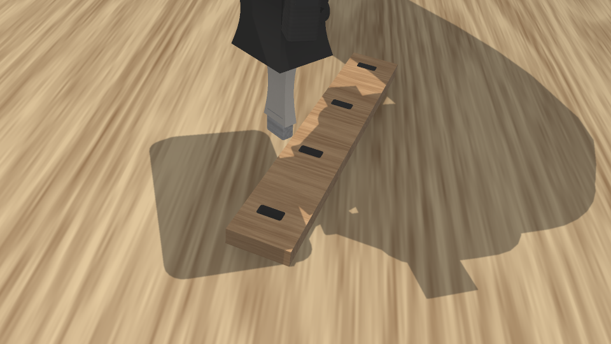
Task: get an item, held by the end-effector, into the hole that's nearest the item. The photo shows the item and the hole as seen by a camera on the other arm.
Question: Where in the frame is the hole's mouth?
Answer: (270, 212)
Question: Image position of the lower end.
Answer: (279, 132)
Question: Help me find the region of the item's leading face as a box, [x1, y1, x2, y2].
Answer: [266, 124, 292, 140]
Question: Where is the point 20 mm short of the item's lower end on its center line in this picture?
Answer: (280, 86)
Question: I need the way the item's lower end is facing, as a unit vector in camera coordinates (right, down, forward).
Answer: [-0.05, 0.79, 0.61]
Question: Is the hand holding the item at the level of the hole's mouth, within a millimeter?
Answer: no
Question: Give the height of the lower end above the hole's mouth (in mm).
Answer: 32.5
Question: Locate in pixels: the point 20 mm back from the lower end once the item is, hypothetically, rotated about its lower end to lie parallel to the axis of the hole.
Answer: (283, 87)
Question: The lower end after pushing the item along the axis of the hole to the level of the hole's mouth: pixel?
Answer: (274, 195)
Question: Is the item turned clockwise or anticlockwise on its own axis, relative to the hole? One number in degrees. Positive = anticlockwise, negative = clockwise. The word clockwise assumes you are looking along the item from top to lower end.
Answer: -28.5
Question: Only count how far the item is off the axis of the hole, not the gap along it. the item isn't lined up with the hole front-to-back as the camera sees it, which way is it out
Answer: back, away from the camera
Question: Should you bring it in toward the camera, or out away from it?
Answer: In toward the camera
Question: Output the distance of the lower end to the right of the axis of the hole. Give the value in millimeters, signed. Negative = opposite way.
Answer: 0.8
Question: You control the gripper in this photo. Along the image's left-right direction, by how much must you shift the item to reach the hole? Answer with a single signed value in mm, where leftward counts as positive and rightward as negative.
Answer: +0.8 mm
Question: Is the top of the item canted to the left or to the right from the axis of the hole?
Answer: left
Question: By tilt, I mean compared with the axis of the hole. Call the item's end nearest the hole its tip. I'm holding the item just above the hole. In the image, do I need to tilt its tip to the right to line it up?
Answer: No
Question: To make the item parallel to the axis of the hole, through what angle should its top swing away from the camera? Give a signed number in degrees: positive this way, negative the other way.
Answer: -2.4
